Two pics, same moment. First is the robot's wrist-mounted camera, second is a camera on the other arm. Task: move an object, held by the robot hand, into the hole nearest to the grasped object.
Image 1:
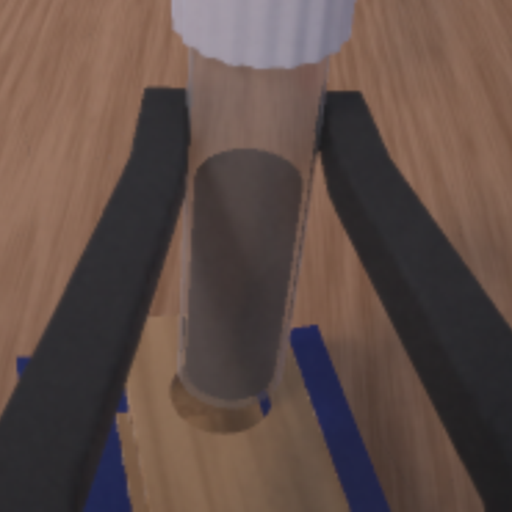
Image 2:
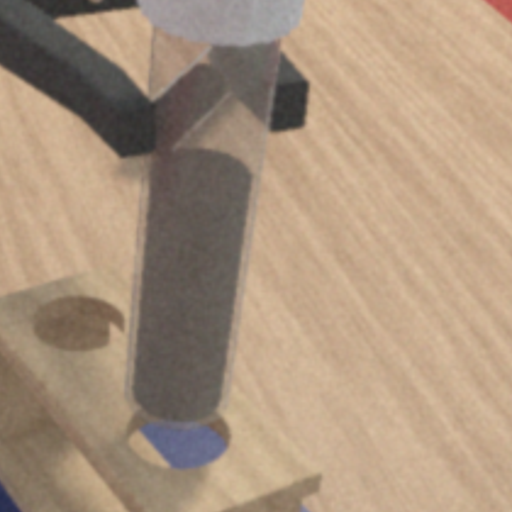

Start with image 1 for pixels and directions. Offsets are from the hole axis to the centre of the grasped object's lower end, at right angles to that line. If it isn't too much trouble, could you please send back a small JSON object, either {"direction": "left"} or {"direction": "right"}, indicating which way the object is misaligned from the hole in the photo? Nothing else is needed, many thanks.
{"direction": "right"}
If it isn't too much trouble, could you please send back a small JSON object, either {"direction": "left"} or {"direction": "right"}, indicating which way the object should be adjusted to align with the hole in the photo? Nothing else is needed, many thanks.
{"direction": "left"}
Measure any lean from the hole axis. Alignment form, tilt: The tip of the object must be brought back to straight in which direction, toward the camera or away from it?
The tip must be brought back 2° away from the camera.
